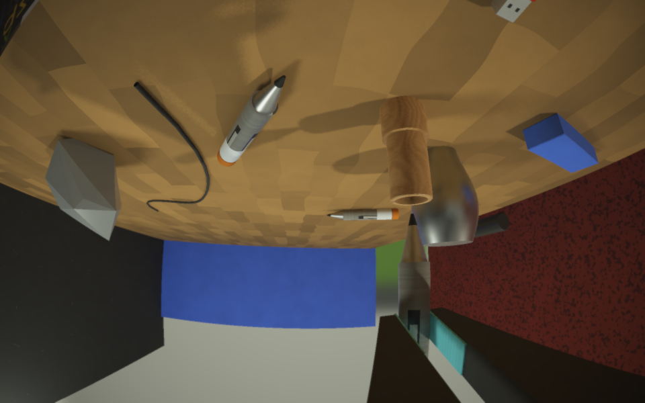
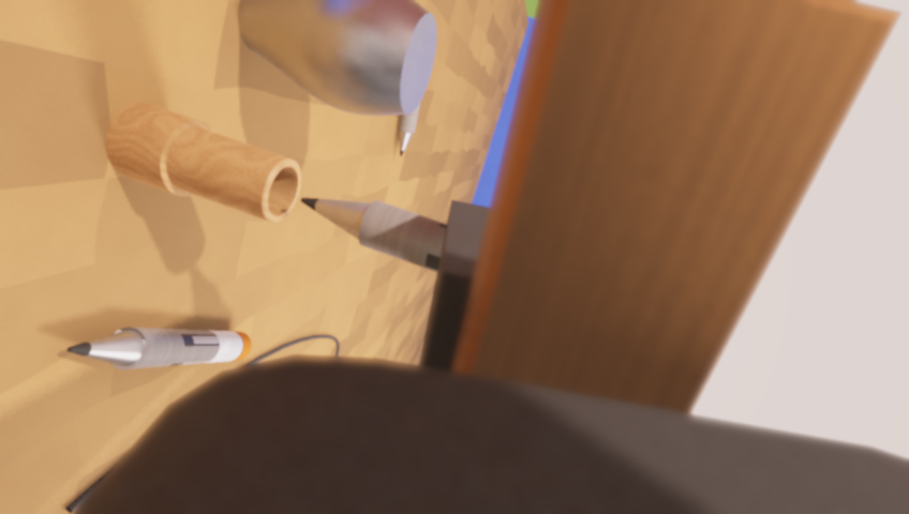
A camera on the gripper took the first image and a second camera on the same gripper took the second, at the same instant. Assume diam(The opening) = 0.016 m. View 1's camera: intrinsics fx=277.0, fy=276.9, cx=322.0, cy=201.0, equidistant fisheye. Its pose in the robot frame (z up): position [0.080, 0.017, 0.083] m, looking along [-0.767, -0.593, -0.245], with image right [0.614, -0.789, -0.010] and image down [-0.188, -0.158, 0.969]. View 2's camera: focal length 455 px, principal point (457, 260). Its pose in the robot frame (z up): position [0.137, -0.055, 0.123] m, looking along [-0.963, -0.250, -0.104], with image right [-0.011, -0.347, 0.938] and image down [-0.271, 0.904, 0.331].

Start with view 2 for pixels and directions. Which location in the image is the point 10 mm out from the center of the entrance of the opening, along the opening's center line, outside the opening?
(313, 201)

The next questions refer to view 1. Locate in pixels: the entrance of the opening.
(411, 200)

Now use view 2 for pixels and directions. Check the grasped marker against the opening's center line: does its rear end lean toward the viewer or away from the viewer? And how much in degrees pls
0 degrees

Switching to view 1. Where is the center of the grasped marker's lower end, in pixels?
(412, 213)

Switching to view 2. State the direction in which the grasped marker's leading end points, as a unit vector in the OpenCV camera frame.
[-0.94, -0.33, 0.10]

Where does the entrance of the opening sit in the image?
(283, 191)

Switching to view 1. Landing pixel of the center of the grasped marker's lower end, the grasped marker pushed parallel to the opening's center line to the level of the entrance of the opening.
(411, 200)

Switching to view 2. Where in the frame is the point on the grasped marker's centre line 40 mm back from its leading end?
(423, 241)

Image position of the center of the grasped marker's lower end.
(301, 199)

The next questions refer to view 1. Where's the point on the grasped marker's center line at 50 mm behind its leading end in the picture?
(414, 321)

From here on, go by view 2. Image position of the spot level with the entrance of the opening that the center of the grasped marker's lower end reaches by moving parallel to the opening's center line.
(282, 192)

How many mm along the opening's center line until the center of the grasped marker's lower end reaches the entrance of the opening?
7 mm

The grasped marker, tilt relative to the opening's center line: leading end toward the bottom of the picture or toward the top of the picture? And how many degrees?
0 degrees

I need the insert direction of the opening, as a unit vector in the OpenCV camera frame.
[-0.94, -0.33, 0.10]
